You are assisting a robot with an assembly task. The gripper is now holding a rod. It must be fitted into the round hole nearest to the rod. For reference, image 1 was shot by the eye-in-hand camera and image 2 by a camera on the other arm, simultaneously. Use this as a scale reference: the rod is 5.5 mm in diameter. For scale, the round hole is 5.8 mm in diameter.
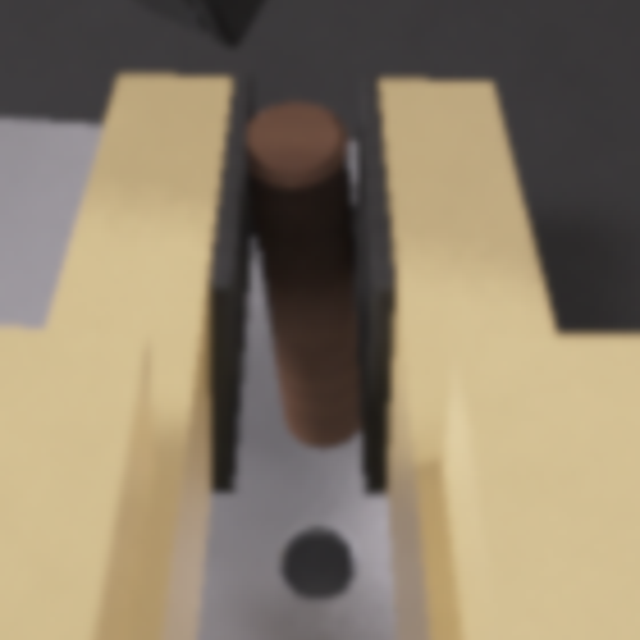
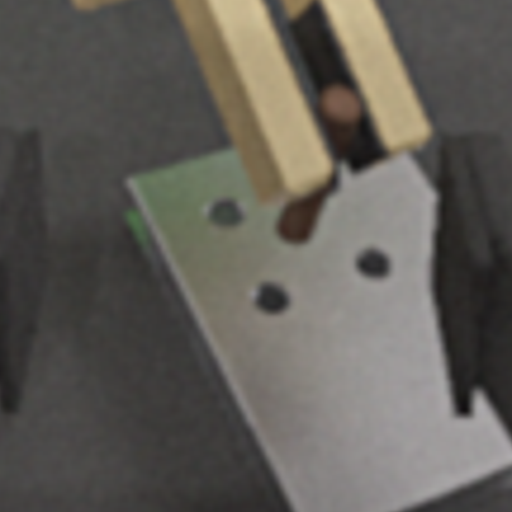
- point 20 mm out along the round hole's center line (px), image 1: (319, 456)
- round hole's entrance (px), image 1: (318, 561)
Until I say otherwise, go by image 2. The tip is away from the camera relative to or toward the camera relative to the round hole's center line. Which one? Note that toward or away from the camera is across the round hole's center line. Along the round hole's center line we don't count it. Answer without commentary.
toward
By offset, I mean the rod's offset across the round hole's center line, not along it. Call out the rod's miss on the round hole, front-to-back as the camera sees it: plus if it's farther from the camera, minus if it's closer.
-2.3 mm
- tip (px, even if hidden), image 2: (294, 231)
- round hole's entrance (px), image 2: (272, 297)
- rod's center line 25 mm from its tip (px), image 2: (334, 120)
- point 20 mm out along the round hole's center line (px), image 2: (287, 219)
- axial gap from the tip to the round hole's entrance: 20.6 mm
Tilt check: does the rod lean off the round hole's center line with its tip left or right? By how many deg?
left, 5°
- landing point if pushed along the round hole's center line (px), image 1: (323, 528)
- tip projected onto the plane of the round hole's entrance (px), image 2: (278, 311)
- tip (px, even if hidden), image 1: (326, 415)
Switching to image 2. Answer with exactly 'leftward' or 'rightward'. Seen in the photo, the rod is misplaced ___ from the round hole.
rightward
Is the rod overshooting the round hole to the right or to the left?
right
